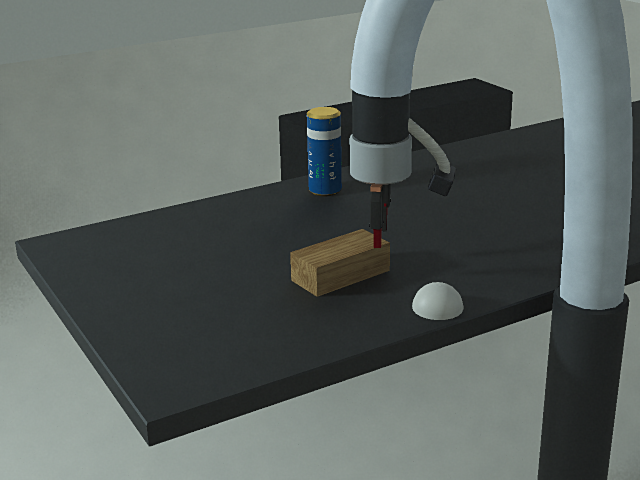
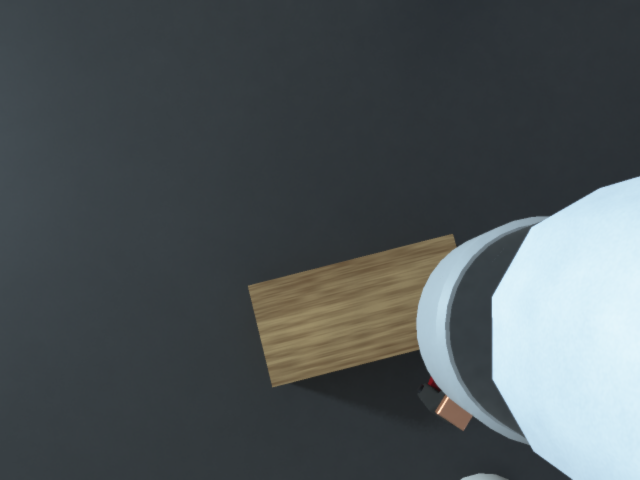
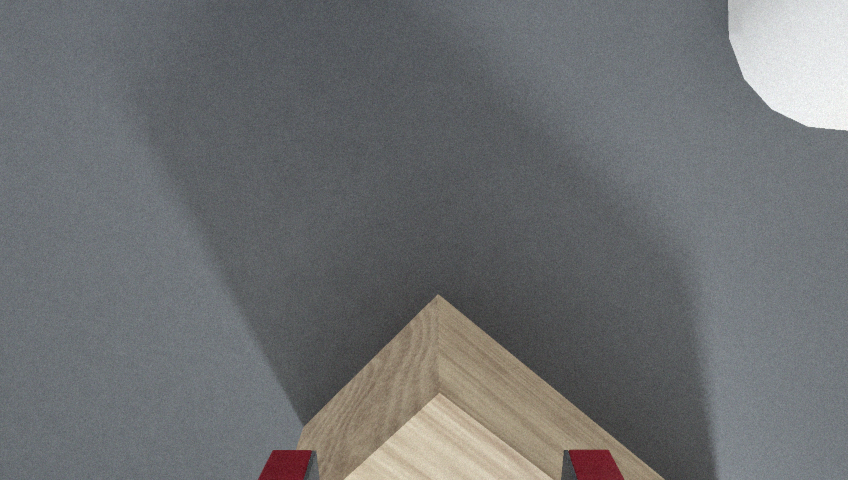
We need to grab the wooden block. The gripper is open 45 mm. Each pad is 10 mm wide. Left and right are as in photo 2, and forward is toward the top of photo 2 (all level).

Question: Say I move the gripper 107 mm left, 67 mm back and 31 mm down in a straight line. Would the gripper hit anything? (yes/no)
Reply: yes
